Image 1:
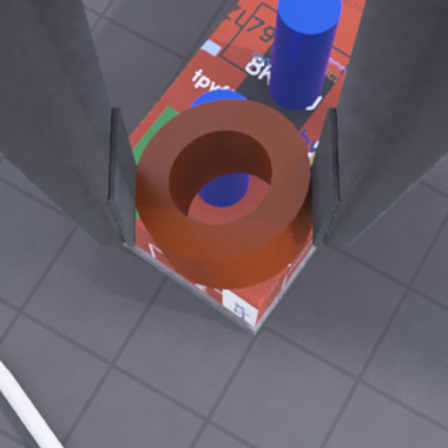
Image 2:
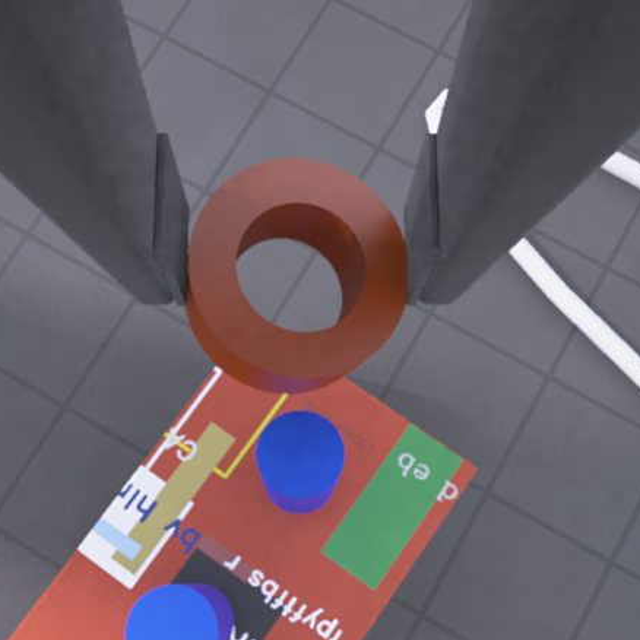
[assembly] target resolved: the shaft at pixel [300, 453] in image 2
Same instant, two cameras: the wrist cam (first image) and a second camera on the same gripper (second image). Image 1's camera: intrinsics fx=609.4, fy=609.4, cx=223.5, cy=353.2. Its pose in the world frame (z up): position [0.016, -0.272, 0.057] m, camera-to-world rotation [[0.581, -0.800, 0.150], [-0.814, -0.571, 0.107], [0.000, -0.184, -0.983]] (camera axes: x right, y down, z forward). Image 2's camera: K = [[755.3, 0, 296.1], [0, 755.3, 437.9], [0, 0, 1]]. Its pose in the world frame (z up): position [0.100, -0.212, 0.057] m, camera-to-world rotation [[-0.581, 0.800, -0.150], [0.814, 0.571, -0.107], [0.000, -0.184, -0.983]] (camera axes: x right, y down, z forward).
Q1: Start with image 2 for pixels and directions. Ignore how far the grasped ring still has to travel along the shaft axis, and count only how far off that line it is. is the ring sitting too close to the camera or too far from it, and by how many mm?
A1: too far from the camera, 27.1 mm
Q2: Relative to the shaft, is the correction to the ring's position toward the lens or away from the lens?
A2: Toward the lens
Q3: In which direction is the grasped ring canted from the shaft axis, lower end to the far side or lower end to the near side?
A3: Far side
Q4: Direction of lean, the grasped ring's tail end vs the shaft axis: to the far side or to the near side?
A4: Near side
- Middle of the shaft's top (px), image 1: (221, 118)
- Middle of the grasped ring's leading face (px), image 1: (233, 215)
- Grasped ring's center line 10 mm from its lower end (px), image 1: (225, 191)
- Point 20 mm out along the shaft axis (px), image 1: (220, 64)
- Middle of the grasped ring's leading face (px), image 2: (284, 295)
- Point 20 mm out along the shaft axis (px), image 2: (301, 432)
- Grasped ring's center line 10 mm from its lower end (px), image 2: (295, 278)
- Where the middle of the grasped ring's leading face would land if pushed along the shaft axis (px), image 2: (285, 308)
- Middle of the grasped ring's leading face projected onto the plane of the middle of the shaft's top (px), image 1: (233, 226)
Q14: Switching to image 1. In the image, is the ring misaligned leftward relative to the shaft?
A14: No
